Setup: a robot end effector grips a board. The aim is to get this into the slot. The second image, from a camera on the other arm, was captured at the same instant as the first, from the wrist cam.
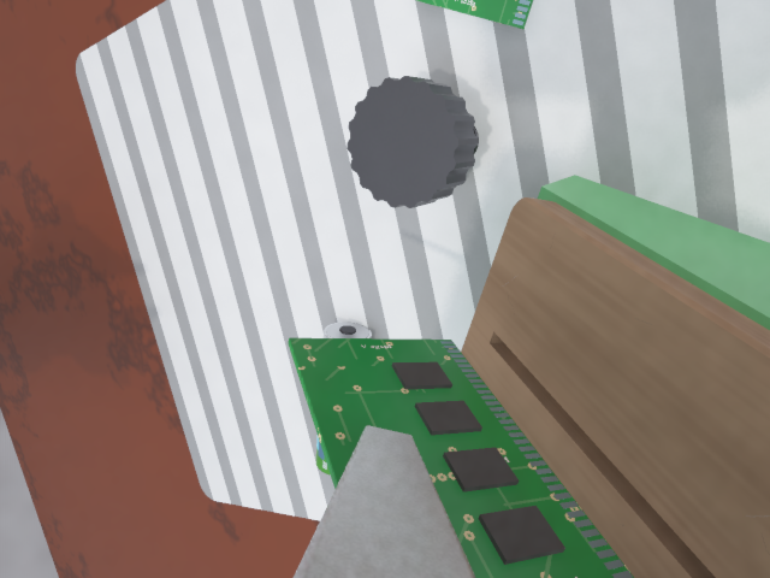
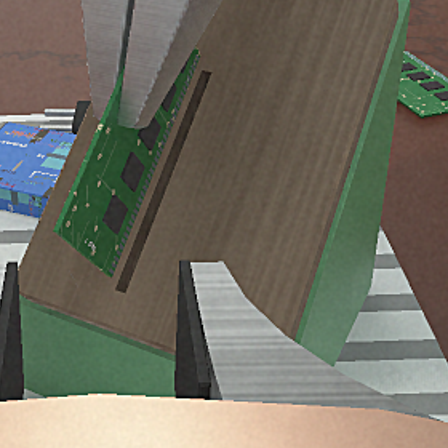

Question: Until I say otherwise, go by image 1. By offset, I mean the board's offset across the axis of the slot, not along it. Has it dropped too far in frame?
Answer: Yes

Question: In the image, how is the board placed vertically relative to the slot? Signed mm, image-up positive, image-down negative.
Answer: -0.7 mm

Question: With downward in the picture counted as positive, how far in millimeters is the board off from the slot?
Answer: +0.7 mm
